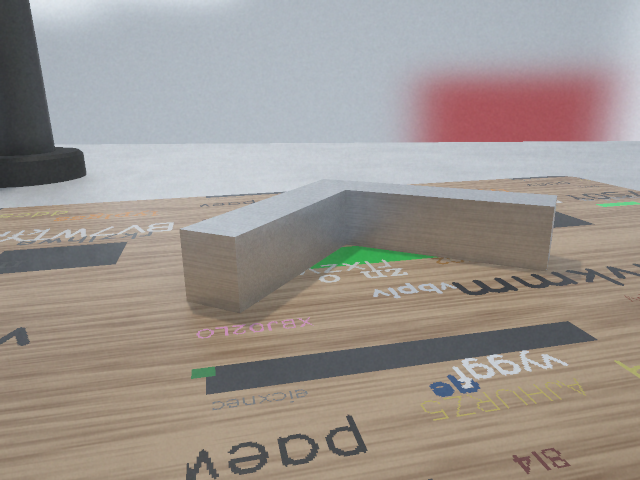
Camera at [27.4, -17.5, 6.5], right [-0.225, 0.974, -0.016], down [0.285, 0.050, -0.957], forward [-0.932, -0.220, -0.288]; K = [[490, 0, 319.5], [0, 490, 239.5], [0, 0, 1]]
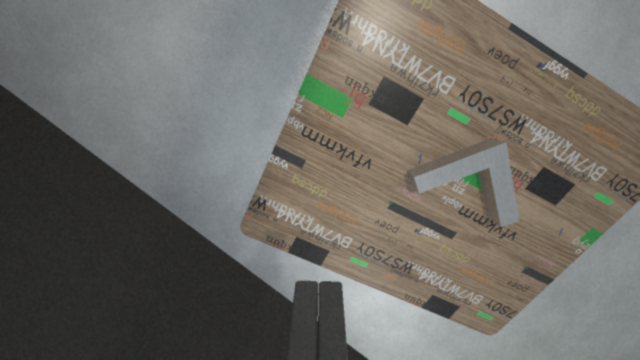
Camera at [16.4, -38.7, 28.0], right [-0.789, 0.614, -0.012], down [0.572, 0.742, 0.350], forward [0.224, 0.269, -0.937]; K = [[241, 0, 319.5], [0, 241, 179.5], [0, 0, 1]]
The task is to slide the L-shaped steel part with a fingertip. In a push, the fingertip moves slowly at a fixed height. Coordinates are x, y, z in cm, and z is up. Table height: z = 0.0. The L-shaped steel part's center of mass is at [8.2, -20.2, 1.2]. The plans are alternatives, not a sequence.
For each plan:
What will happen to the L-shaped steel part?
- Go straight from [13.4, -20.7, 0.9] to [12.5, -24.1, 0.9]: It slides, and turns clockwise by about 15° (seen from above).
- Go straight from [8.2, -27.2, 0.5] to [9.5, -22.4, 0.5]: It slides, and turns counterclockwise by about 10° (seen from above).
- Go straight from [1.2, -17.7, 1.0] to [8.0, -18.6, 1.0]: It slides, and turns clockwise by about 20° (seen from above).
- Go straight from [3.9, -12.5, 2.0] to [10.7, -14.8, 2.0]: It slides, and turns clockwise by about 35° (seen from above).
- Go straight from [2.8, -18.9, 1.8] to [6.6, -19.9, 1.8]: It slides along with almost no turn.
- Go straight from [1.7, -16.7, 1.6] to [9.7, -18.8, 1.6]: It slides, and turns clockwise by about 30° (seen from above).
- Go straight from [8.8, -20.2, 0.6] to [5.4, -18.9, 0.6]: It slides along with almost no turn.
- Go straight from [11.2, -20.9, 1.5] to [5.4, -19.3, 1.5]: It slides along with almost no turn.
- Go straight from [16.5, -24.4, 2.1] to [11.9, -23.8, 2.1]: It slides, and turns clockwise by about 10° (seen from above).
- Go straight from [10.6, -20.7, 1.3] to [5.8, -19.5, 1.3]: It slides along with almost no turn.
